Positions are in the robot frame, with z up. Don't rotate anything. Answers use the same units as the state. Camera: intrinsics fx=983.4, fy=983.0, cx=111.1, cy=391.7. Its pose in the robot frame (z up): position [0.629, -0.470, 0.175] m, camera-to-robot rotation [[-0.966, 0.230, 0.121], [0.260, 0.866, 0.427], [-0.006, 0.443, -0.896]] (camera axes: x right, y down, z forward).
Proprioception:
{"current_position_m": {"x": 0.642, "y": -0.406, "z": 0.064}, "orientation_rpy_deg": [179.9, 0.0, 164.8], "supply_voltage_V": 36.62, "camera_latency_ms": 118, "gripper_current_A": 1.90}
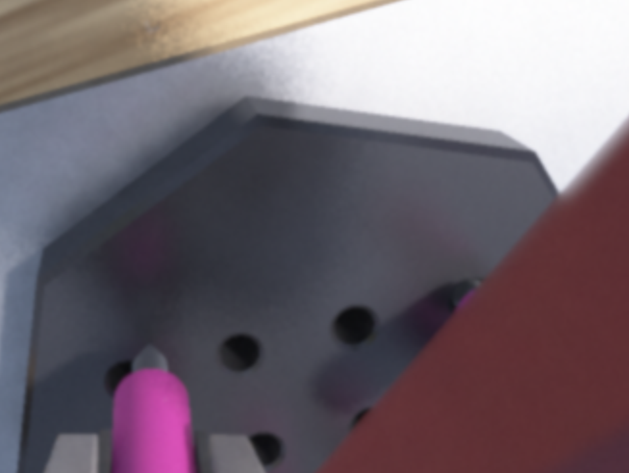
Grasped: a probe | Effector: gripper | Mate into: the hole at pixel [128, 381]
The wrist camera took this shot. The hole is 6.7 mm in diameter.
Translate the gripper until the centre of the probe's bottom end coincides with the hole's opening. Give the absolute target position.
{"x": 0.647, "y": -0.401, "z": 0.064}
